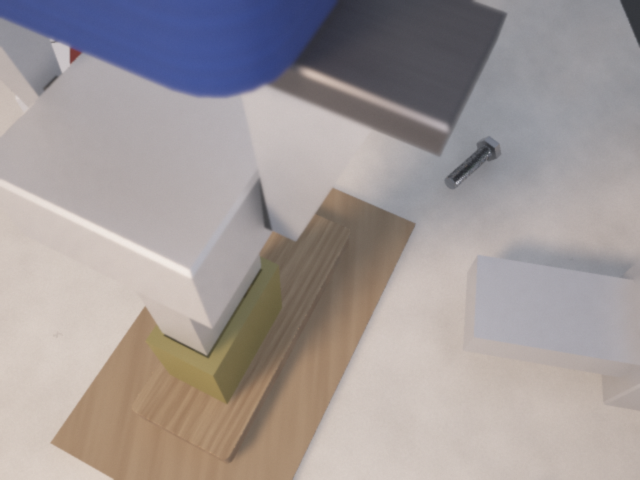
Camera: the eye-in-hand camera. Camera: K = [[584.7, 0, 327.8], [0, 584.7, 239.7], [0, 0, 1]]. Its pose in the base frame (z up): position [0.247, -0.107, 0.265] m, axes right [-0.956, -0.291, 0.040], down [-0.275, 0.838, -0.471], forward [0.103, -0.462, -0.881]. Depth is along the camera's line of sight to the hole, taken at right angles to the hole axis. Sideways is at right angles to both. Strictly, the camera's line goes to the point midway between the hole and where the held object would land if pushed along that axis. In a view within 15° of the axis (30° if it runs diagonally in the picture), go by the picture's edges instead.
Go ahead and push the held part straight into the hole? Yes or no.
Yes. It's lined up and straight, so slide it straight in.
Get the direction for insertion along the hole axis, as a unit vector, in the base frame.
[0.00, 0.00, -1.00]
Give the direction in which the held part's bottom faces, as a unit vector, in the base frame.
[0.00, 0.00, -1.00]
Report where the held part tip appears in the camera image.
x=213, y=298
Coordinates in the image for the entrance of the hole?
x=214, y=301
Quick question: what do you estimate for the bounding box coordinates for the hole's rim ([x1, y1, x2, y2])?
[163, 249, 262, 358]
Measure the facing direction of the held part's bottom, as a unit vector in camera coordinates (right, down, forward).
[-0.04, 0.47, 0.88]
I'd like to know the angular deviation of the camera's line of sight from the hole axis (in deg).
24°
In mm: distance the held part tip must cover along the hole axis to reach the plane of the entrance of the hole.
3.0 mm
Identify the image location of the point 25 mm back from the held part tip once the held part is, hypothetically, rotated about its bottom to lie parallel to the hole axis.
x=203, y=269
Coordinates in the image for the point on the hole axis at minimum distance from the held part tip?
x=213, y=298
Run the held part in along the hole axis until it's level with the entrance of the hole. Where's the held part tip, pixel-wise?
x=214, y=301
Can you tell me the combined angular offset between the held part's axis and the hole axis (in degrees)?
0°
